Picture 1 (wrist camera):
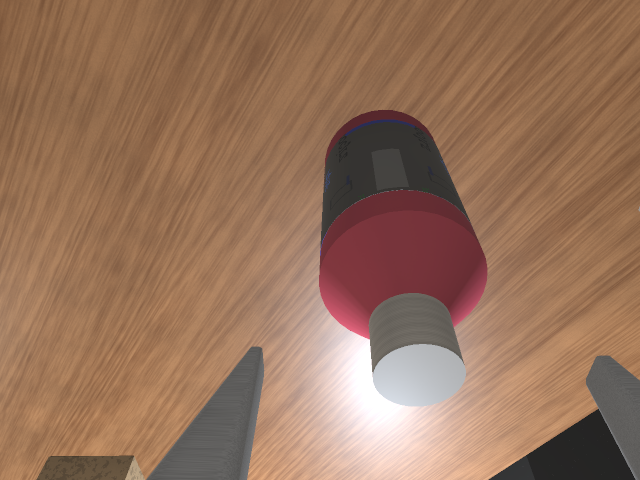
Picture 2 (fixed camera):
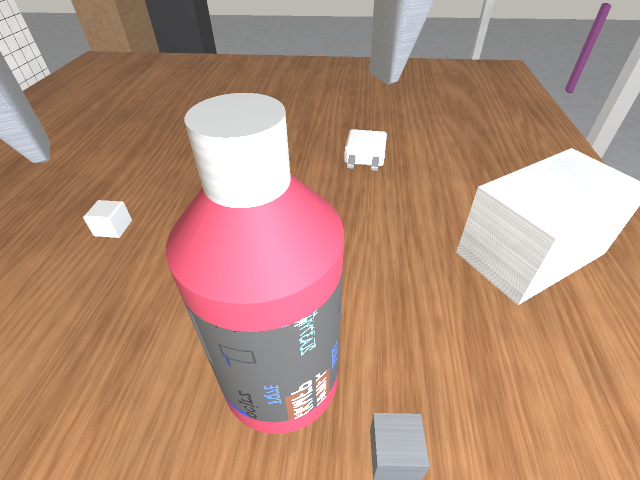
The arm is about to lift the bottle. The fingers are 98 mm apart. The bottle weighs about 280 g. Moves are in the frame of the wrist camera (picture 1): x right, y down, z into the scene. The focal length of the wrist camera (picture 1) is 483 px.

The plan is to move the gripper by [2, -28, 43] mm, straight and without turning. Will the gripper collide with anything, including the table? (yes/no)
no

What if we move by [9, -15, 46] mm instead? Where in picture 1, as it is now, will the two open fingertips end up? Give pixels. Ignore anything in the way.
[299, 292] and [547, 298]

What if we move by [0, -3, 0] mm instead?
[261, 350] and [589, 358]

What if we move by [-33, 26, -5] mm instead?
[148, 454] and [486, 464]

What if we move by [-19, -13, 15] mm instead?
[212, 308] and [507, 315]

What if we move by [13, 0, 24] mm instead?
[308, 342] and [589, 349]
